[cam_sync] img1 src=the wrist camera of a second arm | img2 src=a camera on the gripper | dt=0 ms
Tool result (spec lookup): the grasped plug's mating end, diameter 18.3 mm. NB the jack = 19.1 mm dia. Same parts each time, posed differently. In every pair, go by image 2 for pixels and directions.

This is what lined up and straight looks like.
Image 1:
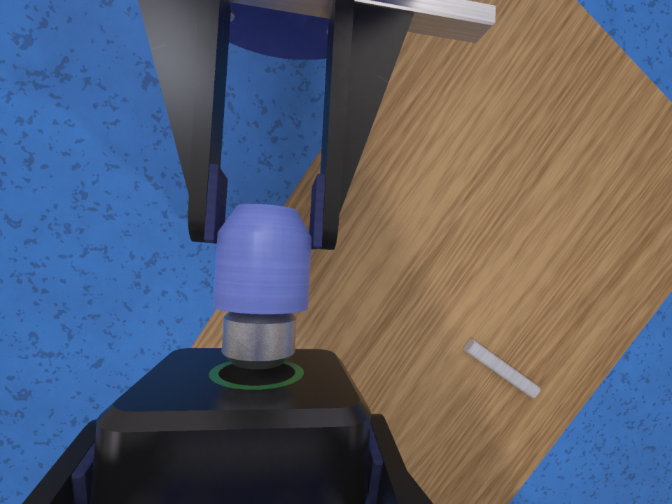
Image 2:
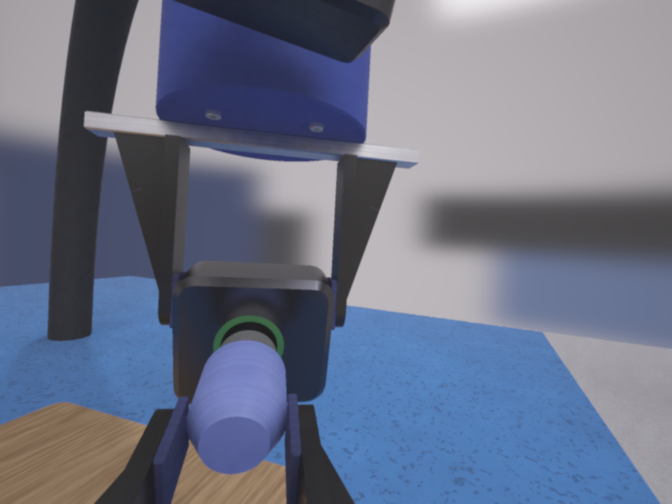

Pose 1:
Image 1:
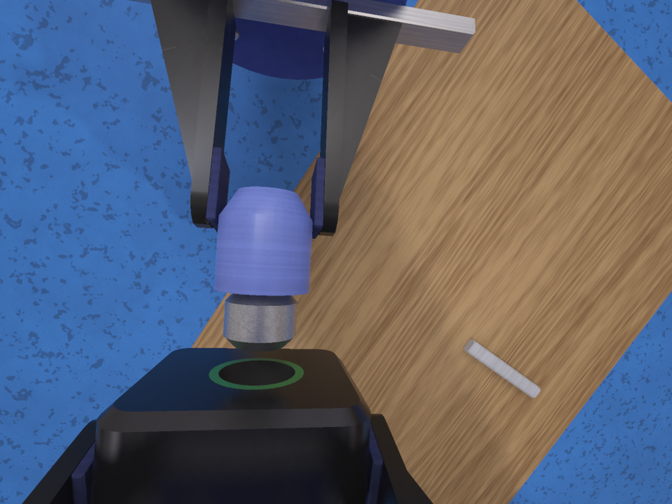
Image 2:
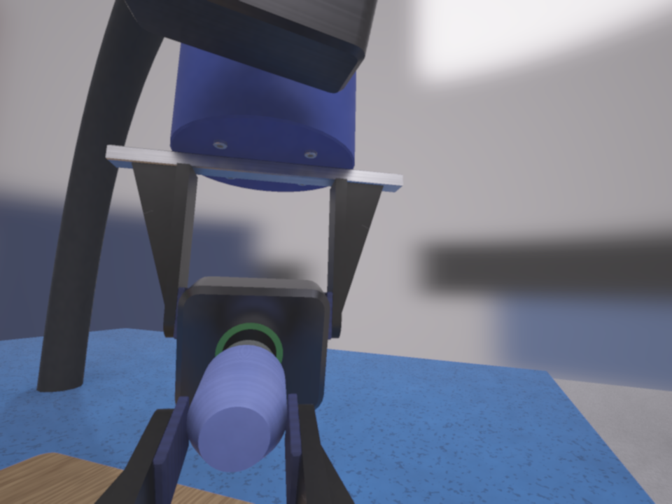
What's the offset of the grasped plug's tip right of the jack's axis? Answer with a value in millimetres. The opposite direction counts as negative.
0
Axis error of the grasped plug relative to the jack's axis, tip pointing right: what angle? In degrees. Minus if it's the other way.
0
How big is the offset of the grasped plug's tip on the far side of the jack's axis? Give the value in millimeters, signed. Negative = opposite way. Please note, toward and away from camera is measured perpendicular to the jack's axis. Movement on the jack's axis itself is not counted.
0
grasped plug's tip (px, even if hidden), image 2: (248, 363)
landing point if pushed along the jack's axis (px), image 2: (249, 355)

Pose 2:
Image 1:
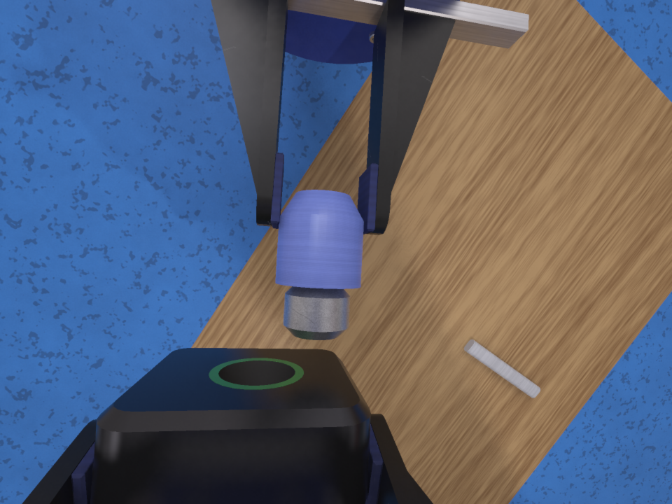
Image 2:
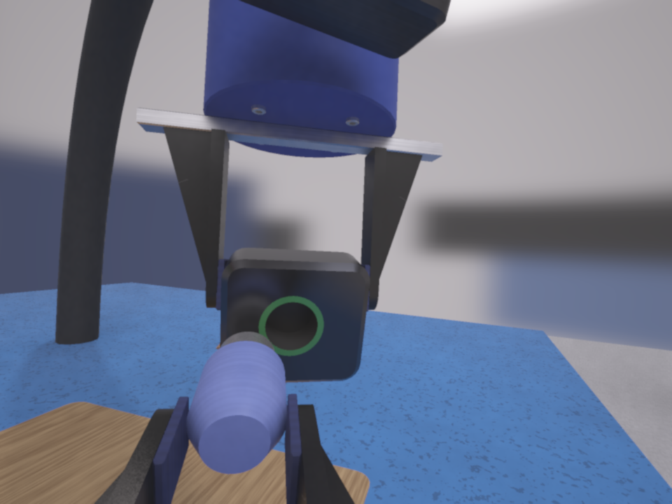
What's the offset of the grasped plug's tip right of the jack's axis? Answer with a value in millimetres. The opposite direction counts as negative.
-15
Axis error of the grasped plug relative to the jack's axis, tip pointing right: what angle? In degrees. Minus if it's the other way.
0
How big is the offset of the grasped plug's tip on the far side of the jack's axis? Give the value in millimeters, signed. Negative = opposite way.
5
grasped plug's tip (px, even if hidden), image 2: (247, 352)
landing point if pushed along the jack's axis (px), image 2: (249, 340)

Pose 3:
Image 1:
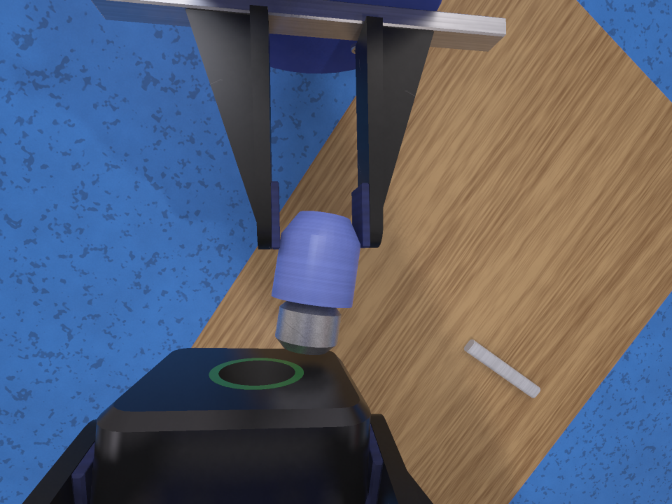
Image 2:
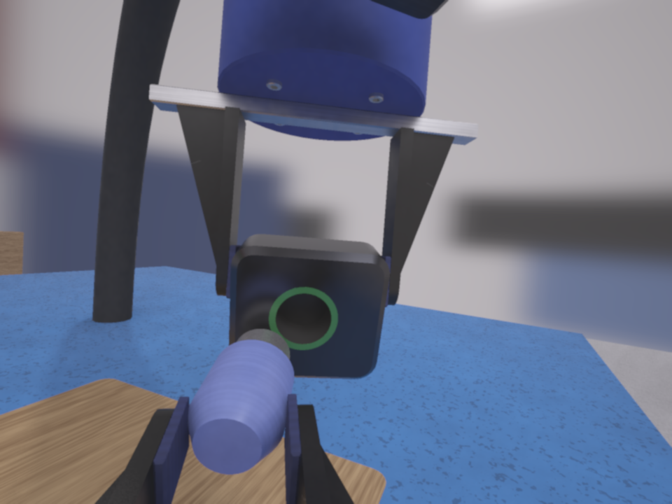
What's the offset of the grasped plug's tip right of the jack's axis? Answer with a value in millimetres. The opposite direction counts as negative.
-12
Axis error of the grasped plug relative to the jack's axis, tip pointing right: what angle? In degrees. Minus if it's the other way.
5
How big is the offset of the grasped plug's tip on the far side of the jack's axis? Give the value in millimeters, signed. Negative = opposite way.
10
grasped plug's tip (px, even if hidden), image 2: (263, 349)
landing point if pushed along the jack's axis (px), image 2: (264, 344)

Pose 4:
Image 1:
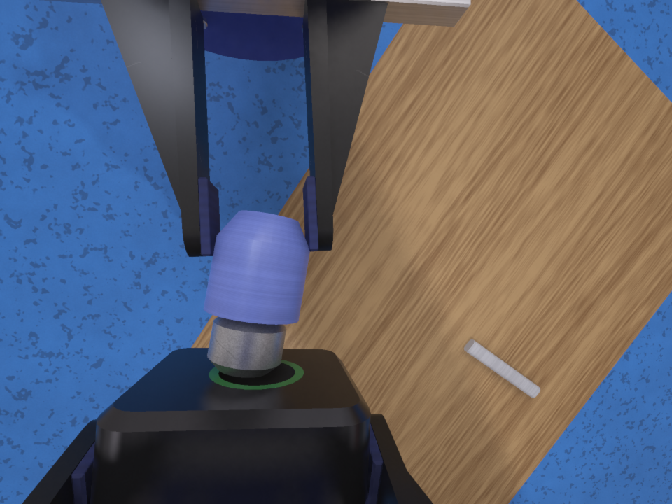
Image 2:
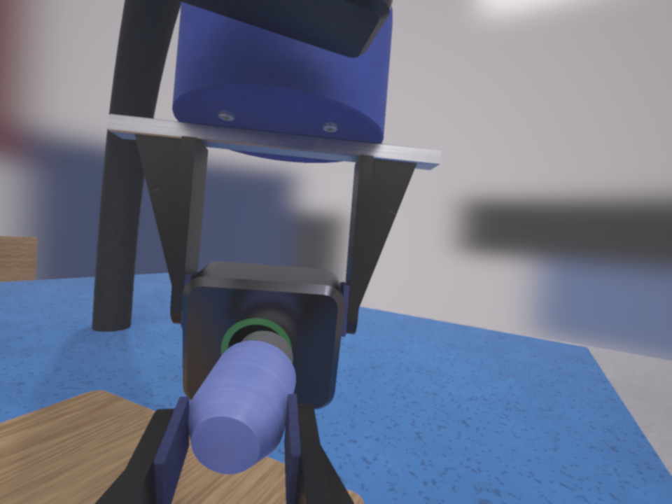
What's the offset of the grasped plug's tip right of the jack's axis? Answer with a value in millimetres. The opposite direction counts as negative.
4
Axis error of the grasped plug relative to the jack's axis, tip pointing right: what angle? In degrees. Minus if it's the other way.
6
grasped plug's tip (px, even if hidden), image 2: (267, 351)
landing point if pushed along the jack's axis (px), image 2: (267, 350)

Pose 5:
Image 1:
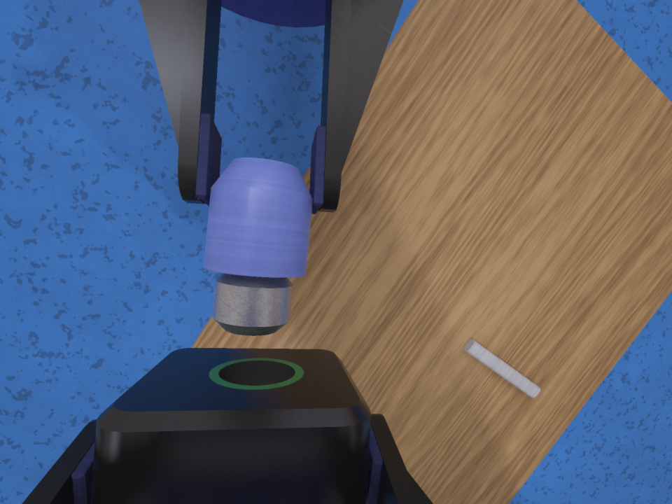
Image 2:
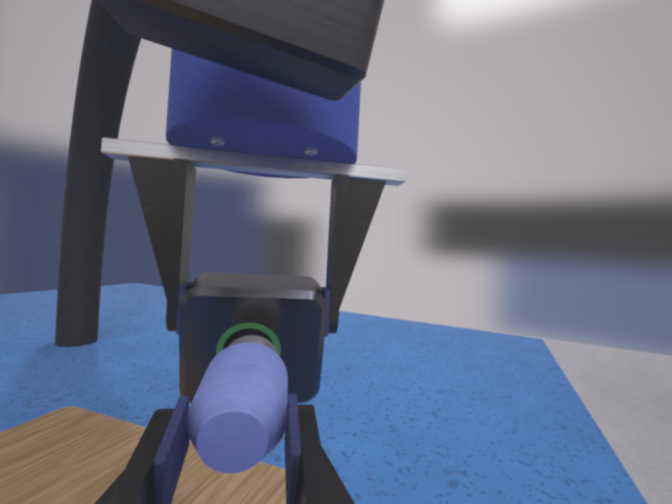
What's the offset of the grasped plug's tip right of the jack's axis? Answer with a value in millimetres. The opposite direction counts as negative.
1
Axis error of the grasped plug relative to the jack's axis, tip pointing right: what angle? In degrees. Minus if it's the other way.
2
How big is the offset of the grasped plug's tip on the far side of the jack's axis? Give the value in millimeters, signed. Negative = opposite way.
-5
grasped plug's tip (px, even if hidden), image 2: (252, 357)
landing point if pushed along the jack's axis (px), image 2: (254, 339)
